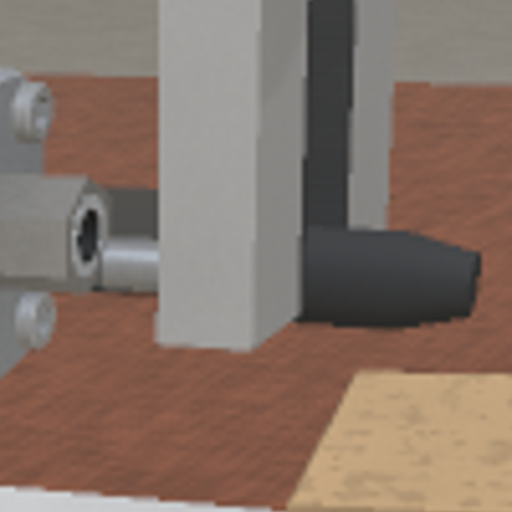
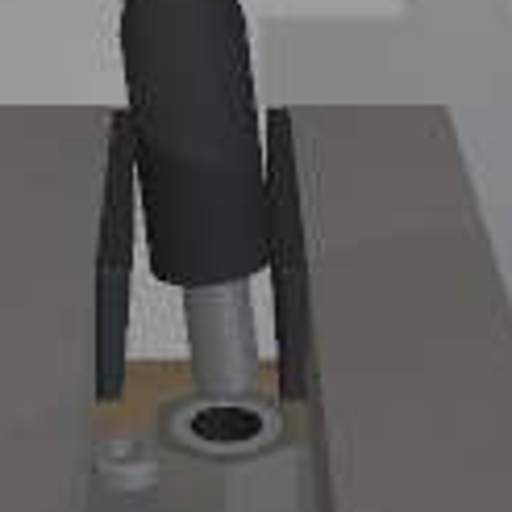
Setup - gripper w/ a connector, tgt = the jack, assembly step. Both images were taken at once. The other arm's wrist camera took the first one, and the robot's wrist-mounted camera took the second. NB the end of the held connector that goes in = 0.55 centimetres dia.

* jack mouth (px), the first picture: (88, 236)
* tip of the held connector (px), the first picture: (101, 262)
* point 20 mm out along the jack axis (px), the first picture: (273, 244)
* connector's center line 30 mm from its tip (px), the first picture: (395, 280)
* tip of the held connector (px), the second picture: (228, 390)
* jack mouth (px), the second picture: (225, 424)
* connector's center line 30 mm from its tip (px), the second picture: (183, 31)
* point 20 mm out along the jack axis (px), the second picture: (226, 187)
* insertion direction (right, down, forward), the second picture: [0.00, 0.98, 0.20]
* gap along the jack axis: 1.5 mm
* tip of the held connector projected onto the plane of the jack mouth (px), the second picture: (228, 407)
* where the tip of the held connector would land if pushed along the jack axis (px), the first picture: (87, 261)
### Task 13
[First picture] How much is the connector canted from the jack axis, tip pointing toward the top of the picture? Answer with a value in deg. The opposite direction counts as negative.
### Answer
0.6
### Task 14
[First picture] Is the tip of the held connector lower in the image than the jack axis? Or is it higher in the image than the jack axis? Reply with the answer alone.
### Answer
lower
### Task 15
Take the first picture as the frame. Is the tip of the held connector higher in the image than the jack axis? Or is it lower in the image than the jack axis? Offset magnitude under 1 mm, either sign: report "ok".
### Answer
lower
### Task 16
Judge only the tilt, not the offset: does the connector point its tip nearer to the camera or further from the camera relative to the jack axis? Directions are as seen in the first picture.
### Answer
nearer
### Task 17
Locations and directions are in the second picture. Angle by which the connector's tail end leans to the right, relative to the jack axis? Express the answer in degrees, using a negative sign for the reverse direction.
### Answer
-7.0
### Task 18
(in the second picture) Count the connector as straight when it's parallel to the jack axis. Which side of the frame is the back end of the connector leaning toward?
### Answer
Left
